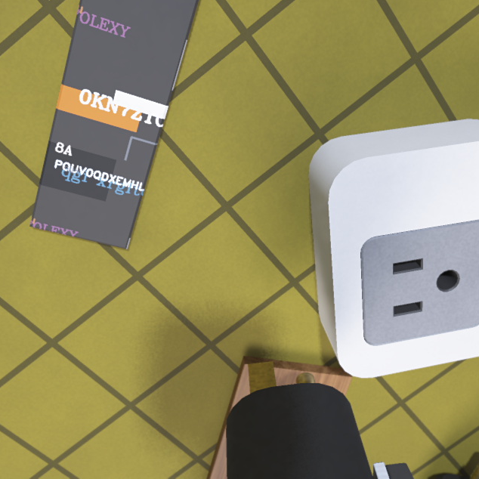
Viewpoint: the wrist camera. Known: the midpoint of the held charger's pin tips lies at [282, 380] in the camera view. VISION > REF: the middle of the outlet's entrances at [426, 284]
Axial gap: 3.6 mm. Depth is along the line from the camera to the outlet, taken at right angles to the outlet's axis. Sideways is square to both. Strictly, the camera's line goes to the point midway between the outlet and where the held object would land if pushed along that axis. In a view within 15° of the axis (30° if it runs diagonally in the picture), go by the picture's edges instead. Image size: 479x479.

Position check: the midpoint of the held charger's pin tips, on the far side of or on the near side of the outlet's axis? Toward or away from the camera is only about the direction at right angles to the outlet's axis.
far side

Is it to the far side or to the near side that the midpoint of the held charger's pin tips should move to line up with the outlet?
near side

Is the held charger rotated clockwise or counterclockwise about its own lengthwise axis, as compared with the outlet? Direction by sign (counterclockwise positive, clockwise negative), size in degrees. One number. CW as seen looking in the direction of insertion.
-1.5

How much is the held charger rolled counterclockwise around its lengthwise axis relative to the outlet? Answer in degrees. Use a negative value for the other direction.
-1.5

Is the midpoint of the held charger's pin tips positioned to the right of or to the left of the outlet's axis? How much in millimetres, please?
44.6 mm left

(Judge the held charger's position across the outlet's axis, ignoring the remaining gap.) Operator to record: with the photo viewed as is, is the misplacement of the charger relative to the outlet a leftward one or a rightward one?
Leftward

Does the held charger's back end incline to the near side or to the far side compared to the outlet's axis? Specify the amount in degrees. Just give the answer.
1.0° to the far side
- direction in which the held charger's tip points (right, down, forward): [-0.10, -0.41, 0.91]
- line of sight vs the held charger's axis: 43.3°
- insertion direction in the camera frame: [-0.17, -0.36, 0.92]
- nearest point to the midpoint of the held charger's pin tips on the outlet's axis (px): [433, 291]
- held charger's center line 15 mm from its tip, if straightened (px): [293, 424]
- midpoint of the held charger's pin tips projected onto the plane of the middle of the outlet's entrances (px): [279, 371]
